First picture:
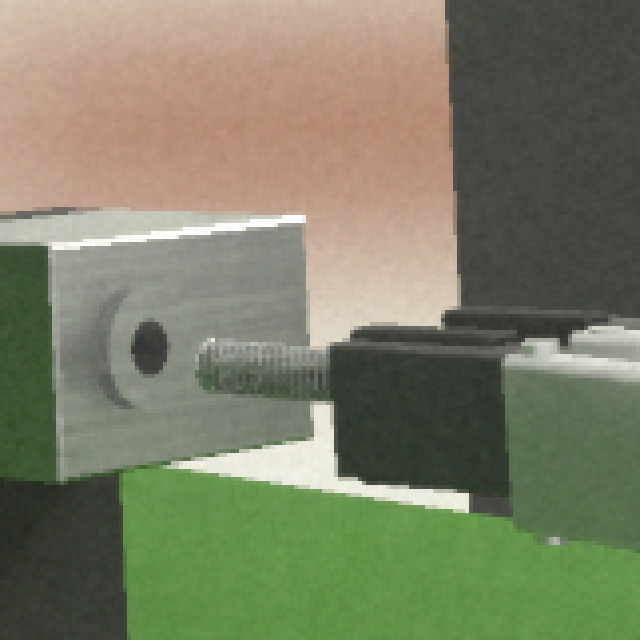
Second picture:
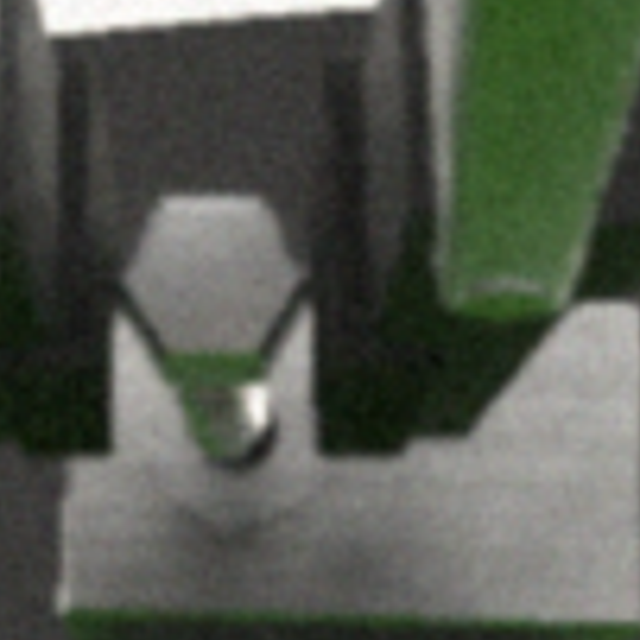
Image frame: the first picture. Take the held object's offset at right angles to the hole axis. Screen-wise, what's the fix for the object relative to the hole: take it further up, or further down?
Take it further up on the screen.
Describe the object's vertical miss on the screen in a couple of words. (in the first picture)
Too far down
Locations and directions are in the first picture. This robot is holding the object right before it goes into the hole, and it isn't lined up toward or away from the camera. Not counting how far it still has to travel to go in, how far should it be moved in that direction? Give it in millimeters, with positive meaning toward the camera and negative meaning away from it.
-1.3 mm
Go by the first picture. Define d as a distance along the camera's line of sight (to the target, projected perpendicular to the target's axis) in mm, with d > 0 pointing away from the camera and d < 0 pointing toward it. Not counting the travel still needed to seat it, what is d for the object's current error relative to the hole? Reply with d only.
-1.3
